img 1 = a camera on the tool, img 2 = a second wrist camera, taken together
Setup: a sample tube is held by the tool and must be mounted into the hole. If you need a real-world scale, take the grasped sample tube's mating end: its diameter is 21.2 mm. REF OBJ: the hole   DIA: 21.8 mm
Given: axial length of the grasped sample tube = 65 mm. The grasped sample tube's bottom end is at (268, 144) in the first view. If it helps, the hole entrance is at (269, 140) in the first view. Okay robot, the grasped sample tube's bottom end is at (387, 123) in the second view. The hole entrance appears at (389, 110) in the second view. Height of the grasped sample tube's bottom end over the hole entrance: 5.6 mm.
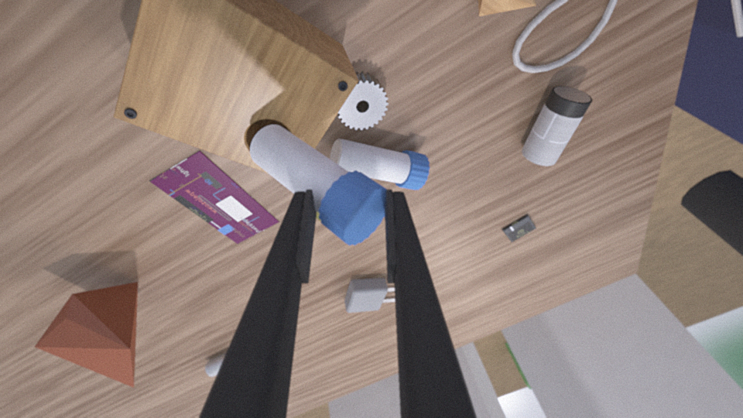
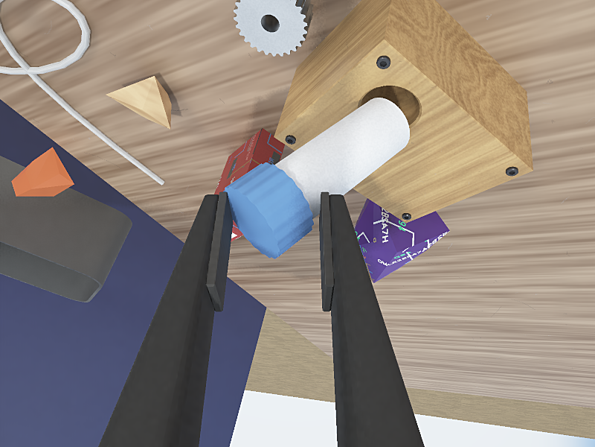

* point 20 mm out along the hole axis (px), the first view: (270, 164)
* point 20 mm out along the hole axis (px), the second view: (382, 151)
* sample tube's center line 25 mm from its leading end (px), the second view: (340, 158)
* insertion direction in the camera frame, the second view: [0.21, -0.84, 0.50]
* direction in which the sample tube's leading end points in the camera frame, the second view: [0.73, -0.56, 0.40]
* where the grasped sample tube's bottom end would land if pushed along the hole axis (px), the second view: (389, 113)
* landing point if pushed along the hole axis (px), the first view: (268, 138)
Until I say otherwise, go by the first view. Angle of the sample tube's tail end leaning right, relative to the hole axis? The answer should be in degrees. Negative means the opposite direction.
+34
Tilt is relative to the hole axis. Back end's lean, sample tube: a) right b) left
a
